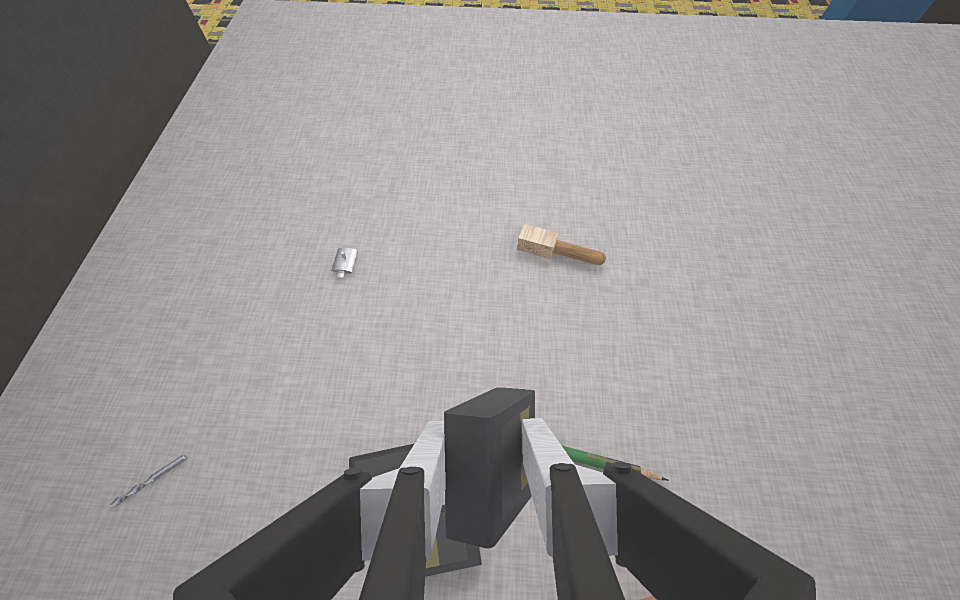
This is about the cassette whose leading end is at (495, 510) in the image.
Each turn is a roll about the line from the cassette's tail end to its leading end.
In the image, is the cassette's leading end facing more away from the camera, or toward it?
away

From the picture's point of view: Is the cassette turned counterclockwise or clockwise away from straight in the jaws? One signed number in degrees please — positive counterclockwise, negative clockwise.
-24
